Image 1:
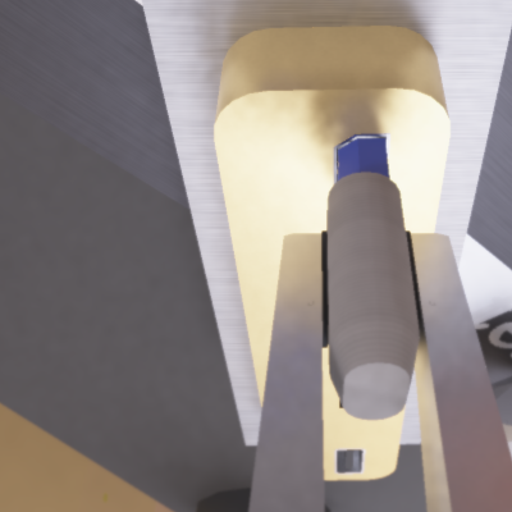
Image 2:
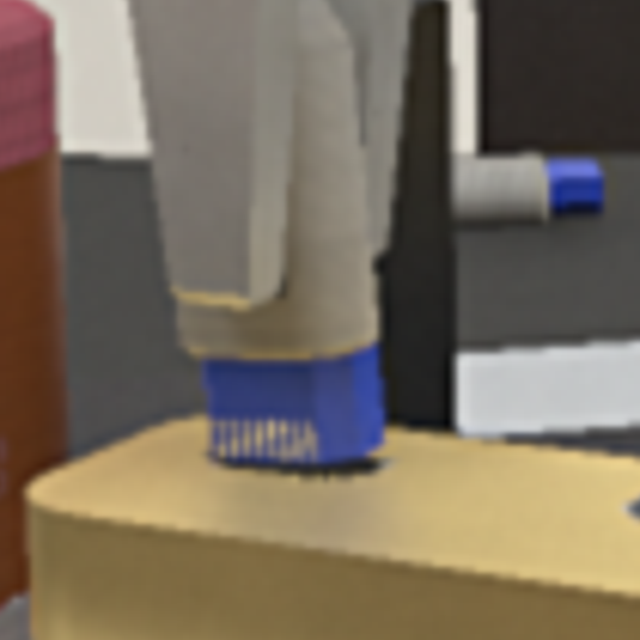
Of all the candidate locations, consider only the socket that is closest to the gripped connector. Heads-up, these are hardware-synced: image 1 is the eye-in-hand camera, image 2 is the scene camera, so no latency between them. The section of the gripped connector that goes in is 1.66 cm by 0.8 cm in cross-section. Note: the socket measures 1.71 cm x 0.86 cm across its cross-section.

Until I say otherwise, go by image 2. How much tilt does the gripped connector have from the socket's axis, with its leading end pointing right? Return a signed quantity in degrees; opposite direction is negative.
4

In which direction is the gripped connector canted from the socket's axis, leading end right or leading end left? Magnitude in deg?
Right, 4°
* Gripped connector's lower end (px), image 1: (359, 174)
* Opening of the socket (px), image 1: (360, 172)
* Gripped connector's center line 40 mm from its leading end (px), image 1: (373, 363)
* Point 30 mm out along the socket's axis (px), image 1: (369, 312)
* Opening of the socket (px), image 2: (292, 461)
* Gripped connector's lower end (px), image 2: (289, 453)
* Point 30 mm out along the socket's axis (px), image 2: (285, 153)
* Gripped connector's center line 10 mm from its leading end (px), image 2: (279, 351)
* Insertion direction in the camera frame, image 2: [0.04, 0.99, 0.17]
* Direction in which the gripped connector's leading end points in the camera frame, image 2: [0.11, 0.99, 0.12]
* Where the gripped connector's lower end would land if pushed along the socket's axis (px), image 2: (289, 461)
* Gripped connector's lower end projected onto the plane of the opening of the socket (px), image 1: (359, 171)

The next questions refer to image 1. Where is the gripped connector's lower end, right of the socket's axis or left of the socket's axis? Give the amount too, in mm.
Left, 0.2 mm
